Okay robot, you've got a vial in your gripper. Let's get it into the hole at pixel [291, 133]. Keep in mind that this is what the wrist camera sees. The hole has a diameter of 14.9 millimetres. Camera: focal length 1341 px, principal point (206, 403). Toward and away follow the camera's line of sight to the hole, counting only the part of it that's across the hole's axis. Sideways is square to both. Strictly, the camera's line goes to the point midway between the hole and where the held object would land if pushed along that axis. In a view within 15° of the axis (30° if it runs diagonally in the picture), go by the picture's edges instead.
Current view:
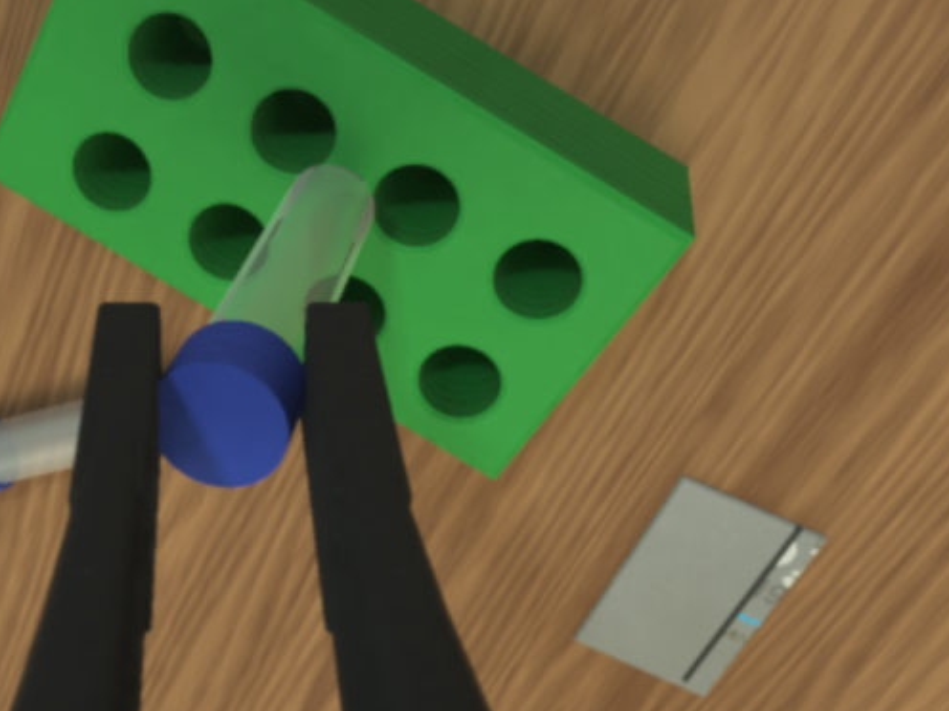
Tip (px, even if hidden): (331, 204)
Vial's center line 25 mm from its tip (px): (299, 266)
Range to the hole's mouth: 23.1 cm
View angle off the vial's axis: 24 degrees
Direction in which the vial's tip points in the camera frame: [0.26, -0.49, 0.83]
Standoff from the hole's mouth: 12 mm
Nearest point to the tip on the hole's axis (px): (275, 157)
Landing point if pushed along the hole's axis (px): (344, 178)
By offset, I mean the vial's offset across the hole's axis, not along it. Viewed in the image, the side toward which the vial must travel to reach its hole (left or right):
Left
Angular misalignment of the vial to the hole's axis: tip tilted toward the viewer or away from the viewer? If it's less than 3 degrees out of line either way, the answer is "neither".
neither
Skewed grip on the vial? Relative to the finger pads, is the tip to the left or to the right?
Right
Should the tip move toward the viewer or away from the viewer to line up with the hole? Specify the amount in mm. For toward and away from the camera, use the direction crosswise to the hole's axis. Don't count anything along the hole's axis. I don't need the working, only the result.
2 mm toward
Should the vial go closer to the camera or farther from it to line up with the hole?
Closer
